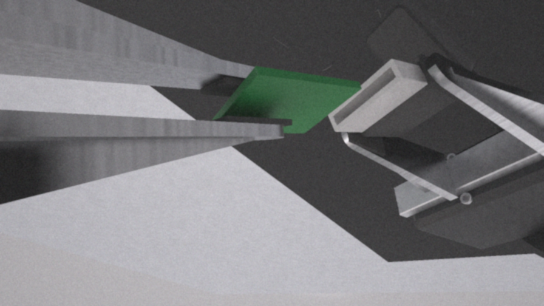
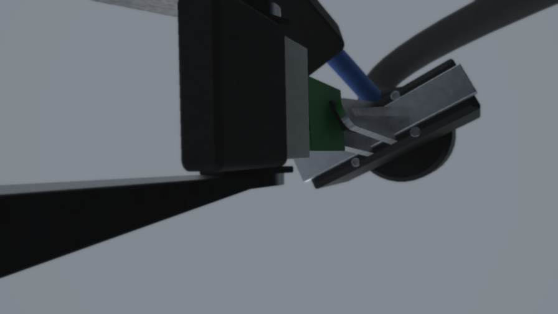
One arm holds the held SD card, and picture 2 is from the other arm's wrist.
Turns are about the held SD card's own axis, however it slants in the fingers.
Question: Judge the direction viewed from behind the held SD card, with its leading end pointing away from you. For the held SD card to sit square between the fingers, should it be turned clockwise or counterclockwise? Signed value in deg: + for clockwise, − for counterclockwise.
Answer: 22.4
